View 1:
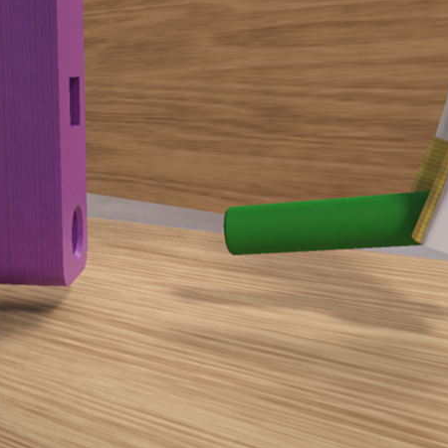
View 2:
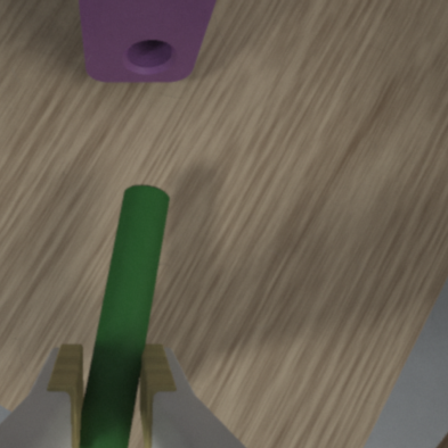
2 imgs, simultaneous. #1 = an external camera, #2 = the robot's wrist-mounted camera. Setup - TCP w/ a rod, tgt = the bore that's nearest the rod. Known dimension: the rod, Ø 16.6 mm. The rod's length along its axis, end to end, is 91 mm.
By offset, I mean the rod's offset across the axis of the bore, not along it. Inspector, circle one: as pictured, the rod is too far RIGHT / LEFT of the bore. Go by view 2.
Left
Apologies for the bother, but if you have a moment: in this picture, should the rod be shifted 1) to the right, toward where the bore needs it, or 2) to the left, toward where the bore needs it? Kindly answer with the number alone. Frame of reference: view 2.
1
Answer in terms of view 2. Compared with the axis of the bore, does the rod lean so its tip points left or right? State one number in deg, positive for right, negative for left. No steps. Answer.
10
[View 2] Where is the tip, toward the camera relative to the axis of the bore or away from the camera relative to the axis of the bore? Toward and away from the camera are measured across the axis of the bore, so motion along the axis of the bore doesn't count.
toward
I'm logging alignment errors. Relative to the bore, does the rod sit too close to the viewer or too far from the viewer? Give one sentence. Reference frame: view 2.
It sits too close to the viewer.
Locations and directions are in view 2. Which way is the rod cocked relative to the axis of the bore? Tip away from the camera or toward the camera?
away
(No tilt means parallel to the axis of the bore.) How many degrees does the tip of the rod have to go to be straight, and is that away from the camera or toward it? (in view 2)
8°, toward the camera
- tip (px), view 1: (229, 231)
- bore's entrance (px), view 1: (77, 232)
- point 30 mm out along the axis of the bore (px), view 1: (162, 234)
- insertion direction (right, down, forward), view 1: [-0.96, -0.02, 0.29]
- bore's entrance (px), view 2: (149, 58)
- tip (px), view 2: (147, 194)
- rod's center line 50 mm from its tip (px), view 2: (122, 331)
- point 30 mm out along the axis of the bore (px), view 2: (150, 135)
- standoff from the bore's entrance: 52.8 mm
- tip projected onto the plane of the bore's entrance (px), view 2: (146, 55)
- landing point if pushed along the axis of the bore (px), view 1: (76, 228)
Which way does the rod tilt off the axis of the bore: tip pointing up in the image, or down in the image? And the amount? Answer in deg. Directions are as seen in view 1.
down, 5°
